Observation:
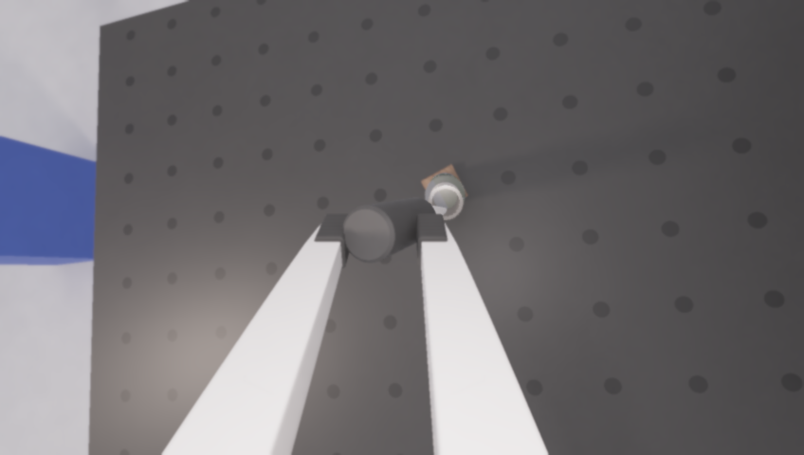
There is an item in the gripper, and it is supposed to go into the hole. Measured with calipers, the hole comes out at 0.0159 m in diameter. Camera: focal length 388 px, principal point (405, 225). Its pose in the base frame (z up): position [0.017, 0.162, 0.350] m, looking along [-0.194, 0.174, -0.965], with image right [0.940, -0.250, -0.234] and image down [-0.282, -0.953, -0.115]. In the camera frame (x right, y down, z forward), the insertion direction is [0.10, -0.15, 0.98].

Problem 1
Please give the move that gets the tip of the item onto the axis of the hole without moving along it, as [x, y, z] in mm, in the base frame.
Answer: [0.7, -0.7, -0.3]

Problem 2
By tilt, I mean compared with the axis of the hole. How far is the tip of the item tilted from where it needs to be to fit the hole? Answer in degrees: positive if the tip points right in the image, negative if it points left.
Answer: +15°

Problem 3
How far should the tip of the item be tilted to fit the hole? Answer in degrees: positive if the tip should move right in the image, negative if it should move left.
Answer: -15°

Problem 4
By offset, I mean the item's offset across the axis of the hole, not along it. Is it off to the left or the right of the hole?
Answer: left

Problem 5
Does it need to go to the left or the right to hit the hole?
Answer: right

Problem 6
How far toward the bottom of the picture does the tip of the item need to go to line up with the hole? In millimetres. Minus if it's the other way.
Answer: 0

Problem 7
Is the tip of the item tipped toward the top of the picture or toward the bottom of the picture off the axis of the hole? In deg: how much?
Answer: 1° down

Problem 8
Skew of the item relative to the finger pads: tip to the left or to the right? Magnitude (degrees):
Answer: 21° right

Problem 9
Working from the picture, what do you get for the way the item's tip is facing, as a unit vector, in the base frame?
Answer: [0.18, 0.19, -0.96]

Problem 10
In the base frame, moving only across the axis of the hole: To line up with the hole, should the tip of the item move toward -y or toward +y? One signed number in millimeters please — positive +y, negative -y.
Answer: -1

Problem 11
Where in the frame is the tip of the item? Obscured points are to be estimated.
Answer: (444, 210)

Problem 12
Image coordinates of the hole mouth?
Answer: (445, 202)

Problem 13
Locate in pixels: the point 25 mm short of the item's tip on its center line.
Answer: (428, 215)

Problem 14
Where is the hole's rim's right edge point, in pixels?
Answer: (459, 202)

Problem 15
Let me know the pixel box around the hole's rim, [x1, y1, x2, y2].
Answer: [431, 188, 459, 216]

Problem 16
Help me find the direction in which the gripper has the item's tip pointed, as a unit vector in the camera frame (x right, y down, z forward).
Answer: [0.35, -0.12, 0.93]

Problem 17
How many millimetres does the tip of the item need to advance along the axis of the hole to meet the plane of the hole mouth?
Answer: Unclear from nearly end-on: about 23 to 47 mm. A side view would help.

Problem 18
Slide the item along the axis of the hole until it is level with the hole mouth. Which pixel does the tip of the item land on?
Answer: (444, 201)

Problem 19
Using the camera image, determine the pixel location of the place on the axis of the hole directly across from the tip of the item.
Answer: (446, 211)
